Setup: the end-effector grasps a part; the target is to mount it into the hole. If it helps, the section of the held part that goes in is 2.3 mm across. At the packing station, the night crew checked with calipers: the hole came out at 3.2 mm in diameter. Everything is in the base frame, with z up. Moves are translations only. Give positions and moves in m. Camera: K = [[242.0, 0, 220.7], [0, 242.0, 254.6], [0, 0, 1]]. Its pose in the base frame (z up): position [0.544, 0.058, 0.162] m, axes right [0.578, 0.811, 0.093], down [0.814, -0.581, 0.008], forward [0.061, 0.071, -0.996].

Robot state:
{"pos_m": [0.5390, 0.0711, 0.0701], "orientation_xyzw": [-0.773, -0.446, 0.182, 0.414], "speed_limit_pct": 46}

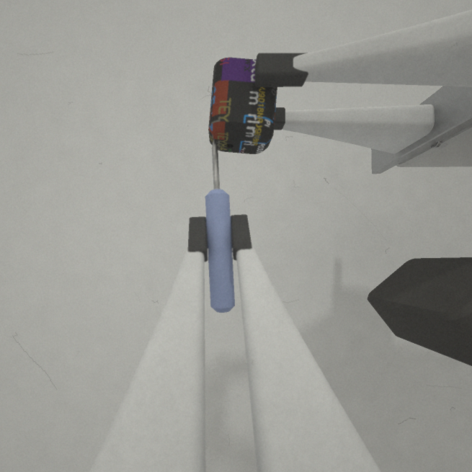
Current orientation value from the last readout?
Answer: [-0.773, -0.446, 0.182, 0.414]
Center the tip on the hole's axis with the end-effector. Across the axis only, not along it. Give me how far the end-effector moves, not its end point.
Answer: [0.0041, 0.0047, -0.0043]
